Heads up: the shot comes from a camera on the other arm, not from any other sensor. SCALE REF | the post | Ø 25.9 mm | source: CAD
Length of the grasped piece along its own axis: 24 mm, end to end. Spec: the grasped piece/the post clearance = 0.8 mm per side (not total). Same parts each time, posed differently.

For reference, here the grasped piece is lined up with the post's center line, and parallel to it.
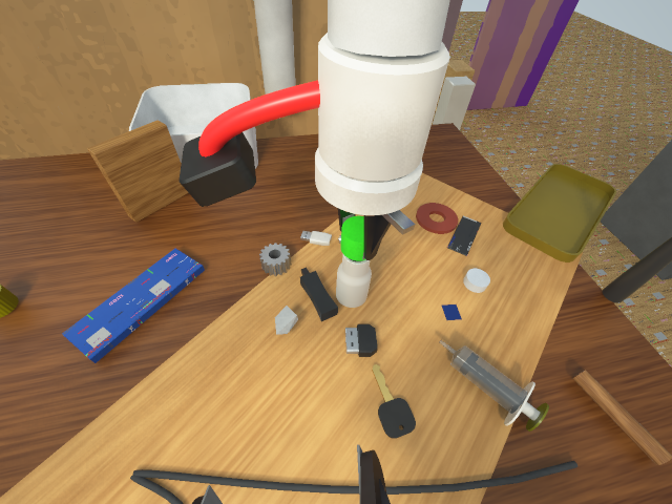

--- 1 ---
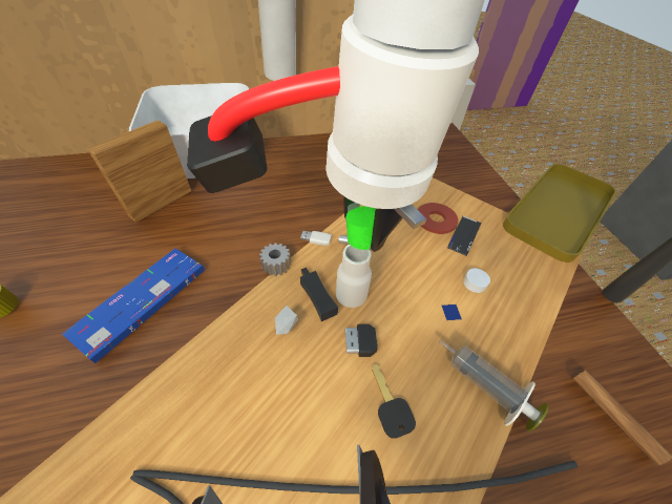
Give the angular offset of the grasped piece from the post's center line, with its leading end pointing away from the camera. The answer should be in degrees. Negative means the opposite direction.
-8
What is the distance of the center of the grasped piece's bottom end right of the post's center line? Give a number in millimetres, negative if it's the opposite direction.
5
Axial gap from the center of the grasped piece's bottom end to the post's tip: 15 mm

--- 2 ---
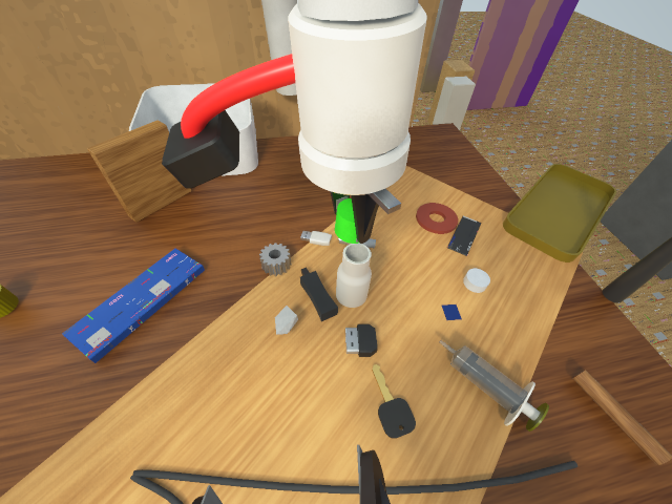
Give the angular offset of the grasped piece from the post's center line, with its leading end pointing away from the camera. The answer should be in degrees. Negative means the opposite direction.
-2
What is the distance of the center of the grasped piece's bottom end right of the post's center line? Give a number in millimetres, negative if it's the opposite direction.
-7
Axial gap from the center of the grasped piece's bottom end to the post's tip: 21 mm
